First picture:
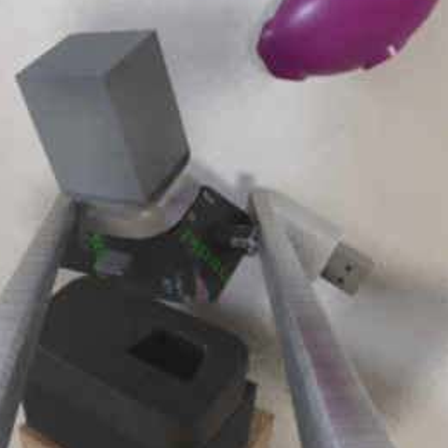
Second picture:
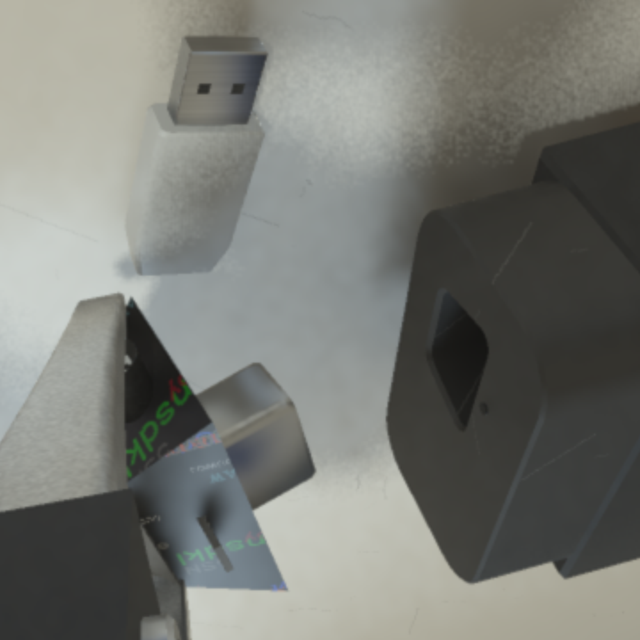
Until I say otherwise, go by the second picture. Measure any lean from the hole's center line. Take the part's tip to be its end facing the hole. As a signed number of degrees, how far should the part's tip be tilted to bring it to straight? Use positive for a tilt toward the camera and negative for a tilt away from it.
-3.5°
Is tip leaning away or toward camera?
toward
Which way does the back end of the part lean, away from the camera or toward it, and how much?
Away from the camera, 3.5 degrees.
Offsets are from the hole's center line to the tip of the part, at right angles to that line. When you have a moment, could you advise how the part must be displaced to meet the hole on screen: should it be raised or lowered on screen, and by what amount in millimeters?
Raised, 1.9 mm
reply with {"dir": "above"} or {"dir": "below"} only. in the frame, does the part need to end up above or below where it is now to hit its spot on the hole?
{"dir": "above"}
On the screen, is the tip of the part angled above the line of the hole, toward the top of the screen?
Yes
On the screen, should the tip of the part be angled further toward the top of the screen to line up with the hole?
No
